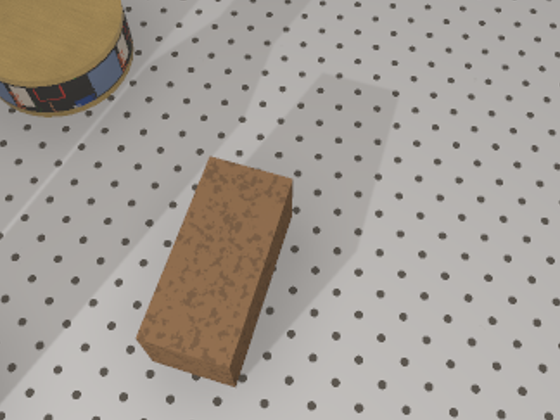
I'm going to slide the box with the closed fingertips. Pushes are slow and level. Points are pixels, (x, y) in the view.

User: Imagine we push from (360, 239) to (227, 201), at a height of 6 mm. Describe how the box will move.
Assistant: It slides, and turns counterclockwise by about 45° (seen from above).

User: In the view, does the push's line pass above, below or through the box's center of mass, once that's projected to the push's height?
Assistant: Above it

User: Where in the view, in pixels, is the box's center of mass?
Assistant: (222, 270)
